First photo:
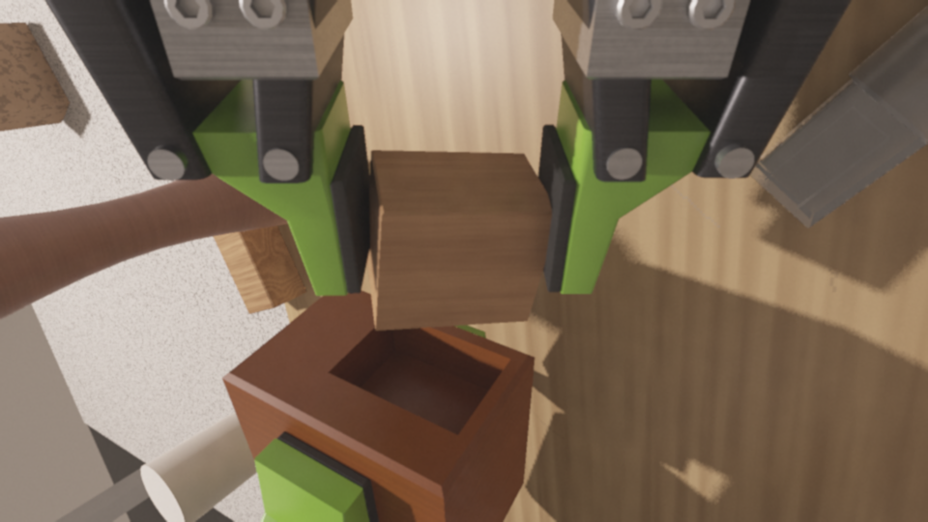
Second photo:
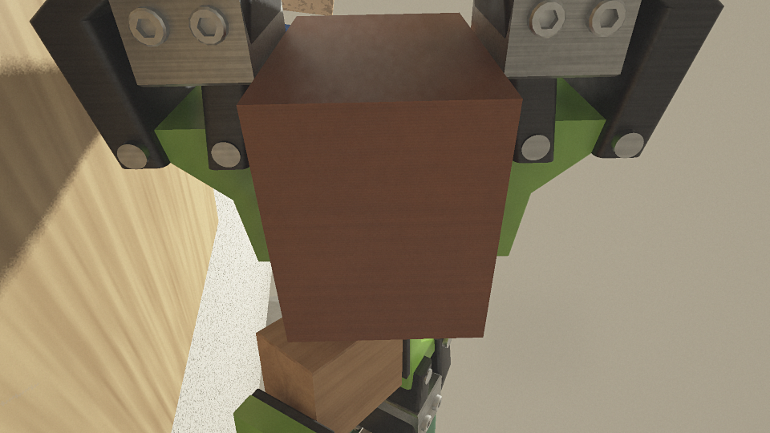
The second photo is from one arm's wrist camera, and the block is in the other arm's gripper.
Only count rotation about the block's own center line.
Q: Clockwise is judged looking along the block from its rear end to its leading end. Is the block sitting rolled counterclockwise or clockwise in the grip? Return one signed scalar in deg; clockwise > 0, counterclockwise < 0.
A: -11
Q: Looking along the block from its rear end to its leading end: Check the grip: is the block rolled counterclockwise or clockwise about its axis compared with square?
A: counterclockwise
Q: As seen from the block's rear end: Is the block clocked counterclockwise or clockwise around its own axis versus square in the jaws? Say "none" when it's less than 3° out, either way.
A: counterclockwise
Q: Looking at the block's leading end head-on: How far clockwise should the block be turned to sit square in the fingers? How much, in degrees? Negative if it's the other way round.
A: -11
